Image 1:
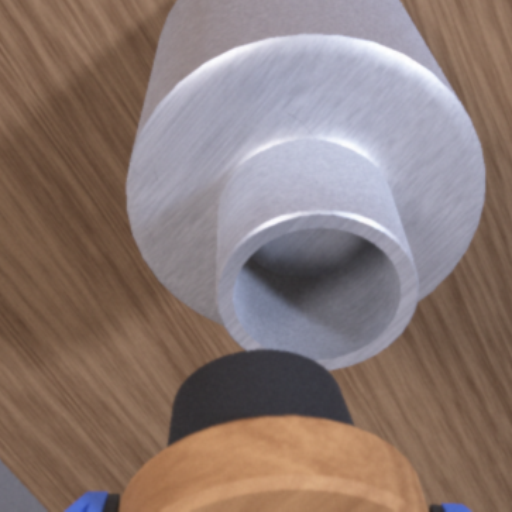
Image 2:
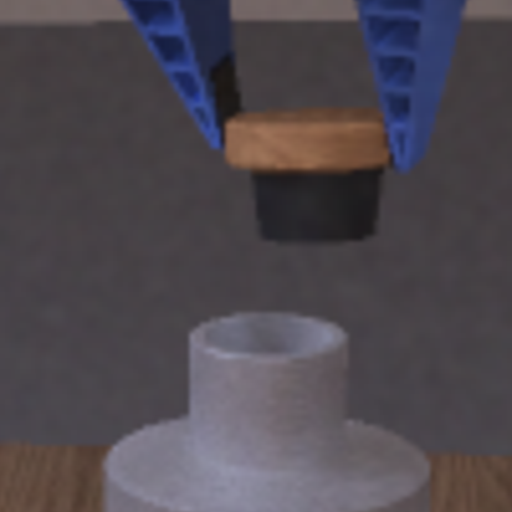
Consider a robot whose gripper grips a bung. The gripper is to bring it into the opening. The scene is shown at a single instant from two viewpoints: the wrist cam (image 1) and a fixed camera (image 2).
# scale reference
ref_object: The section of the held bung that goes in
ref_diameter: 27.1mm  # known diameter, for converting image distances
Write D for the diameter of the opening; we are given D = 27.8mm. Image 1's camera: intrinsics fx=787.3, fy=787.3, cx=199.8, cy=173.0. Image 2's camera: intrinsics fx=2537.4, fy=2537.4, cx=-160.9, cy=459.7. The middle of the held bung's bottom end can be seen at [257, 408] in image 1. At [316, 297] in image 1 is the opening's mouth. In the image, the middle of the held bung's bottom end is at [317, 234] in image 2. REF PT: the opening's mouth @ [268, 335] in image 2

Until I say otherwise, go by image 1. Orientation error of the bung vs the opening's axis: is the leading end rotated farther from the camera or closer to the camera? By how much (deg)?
Closer, 5.0°

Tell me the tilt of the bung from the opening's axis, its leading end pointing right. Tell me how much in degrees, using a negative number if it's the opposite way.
-3.8

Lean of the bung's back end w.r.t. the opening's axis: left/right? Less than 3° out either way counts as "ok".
Right

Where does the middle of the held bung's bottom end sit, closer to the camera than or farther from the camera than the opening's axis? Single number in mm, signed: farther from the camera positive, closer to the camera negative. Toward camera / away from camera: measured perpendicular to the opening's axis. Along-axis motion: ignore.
0.5
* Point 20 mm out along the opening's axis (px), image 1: [328, 384]
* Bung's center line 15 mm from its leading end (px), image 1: [268, 504]
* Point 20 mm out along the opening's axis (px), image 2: [269, 245]
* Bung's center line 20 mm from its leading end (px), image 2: [316, 140]
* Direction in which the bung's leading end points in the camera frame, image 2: [0.05, 0.97, 0.23]
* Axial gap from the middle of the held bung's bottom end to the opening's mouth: 23.4 mm
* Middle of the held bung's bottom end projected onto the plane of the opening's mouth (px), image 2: [314, 340]
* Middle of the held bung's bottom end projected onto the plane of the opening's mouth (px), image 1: [254, 304]

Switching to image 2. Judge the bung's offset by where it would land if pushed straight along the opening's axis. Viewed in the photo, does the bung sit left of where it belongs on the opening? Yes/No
No

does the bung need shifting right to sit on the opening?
no
